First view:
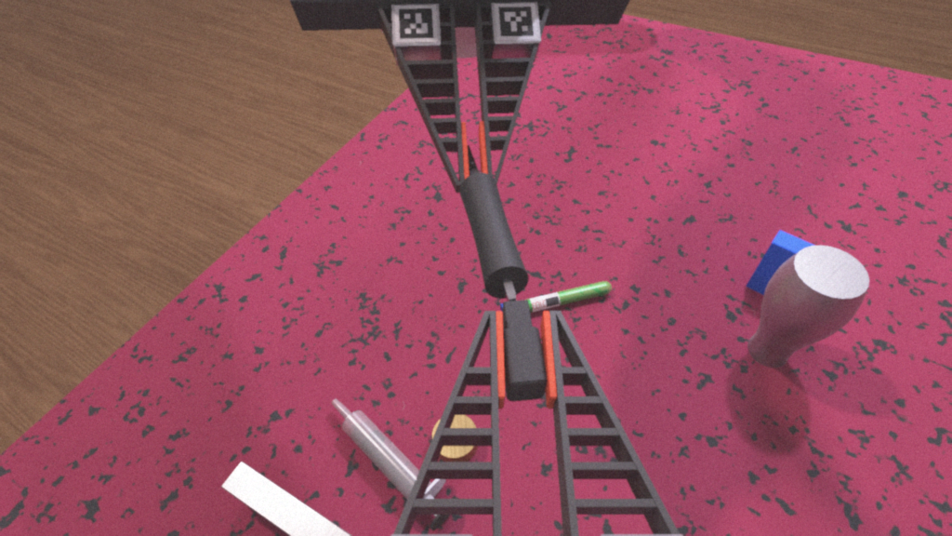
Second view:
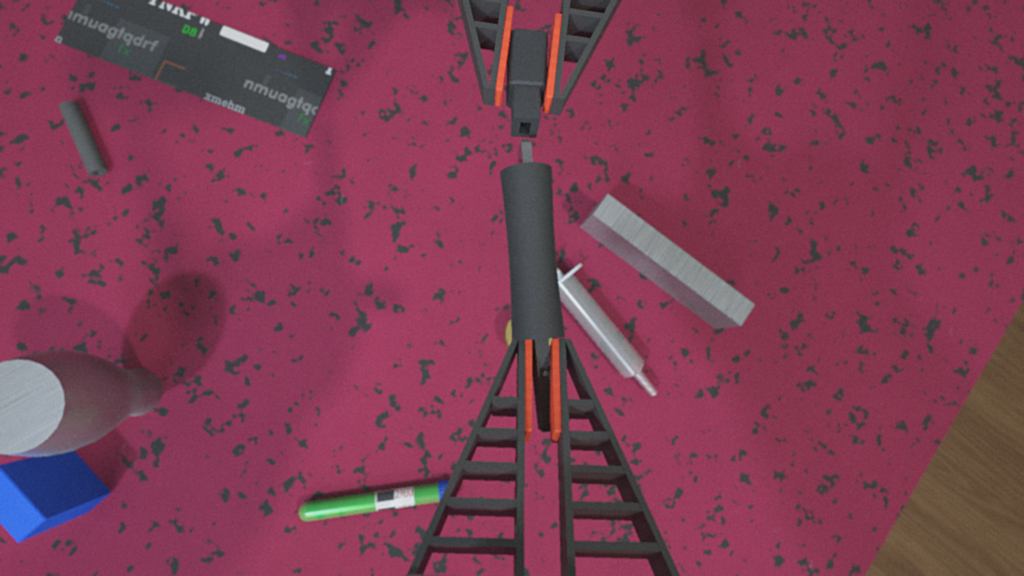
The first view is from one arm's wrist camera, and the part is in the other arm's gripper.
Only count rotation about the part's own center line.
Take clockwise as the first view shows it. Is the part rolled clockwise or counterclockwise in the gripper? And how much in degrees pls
8° counterclockwise
